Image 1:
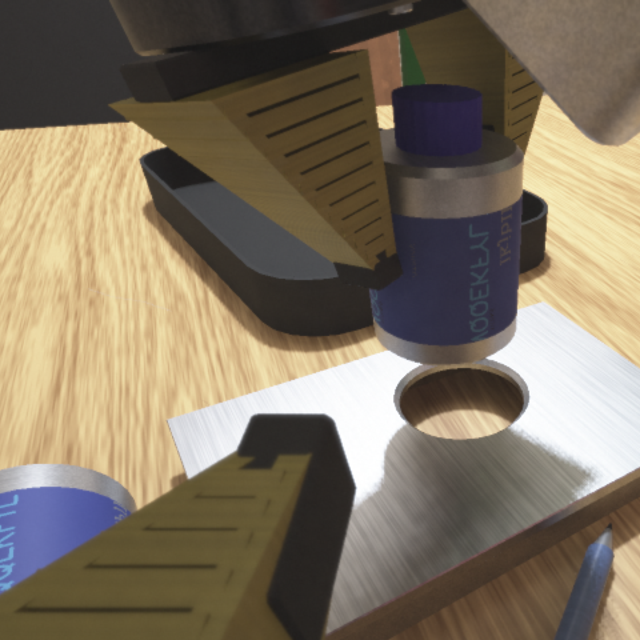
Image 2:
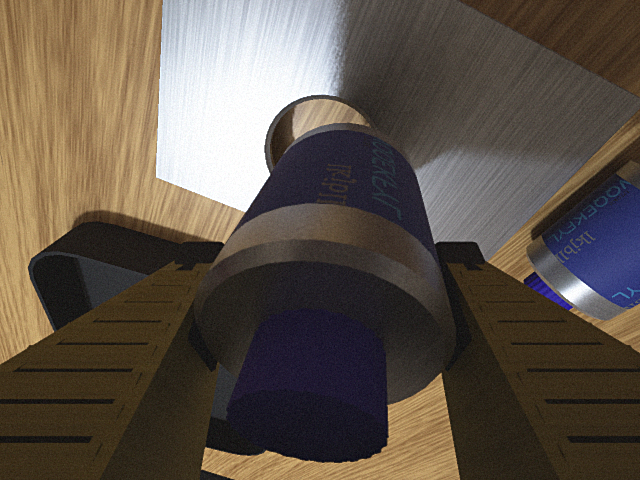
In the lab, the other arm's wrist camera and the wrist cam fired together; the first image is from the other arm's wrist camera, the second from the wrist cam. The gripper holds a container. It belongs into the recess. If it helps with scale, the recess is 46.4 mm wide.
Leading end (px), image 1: (446, 329)
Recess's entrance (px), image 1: (462, 393)
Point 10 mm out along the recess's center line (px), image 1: (461, 371)
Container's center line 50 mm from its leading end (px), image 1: (440, 168)
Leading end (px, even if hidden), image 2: (344, 192)
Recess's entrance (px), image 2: (323, 159)
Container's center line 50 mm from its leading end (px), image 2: (323, 322)
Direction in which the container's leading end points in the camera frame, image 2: [0.12, -0.59, 0.80]
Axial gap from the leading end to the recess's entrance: 34.6 mm
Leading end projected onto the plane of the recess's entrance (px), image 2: (351, 152)
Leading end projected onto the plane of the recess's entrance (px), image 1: (450, 413)

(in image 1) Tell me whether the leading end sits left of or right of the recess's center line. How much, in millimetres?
Left, 4.6 mm

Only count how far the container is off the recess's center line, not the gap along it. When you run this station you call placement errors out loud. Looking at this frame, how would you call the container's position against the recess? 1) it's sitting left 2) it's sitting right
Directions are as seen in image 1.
1

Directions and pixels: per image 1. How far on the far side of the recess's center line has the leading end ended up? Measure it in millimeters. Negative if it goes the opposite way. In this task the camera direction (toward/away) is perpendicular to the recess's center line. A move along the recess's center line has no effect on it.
-11.3

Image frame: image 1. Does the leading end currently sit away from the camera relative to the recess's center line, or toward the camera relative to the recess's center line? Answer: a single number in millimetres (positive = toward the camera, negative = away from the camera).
11.3

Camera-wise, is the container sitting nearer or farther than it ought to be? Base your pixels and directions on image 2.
nearer
